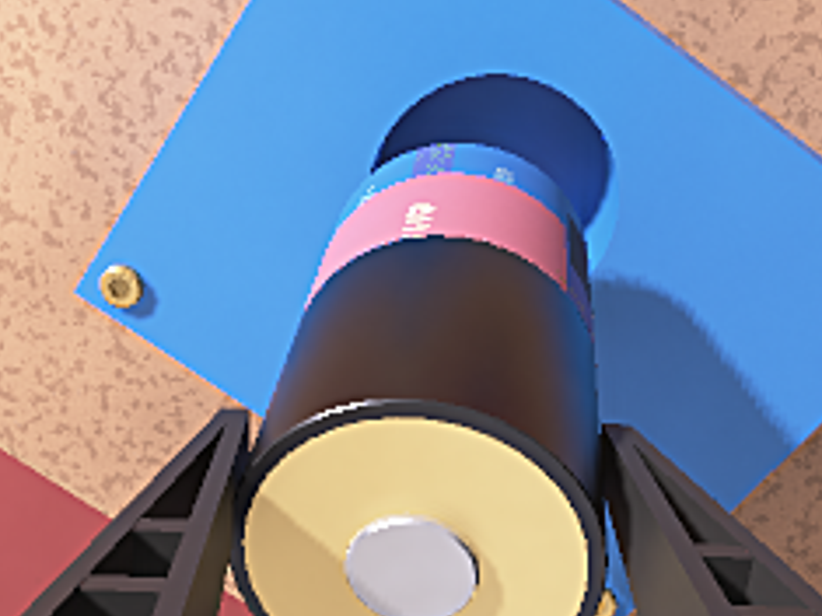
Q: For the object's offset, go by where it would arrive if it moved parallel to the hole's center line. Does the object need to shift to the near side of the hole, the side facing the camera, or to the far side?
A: near

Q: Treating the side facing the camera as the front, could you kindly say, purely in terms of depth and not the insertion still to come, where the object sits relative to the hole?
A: Behind it

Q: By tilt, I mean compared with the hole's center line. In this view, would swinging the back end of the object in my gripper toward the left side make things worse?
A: Yes

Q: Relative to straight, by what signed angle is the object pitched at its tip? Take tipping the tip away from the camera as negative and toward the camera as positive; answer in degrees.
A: +7.5°

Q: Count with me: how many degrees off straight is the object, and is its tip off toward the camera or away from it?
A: 7.5 degrees, toward the camera.

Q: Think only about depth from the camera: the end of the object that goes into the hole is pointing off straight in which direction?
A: Toward the camera

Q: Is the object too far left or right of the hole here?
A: left
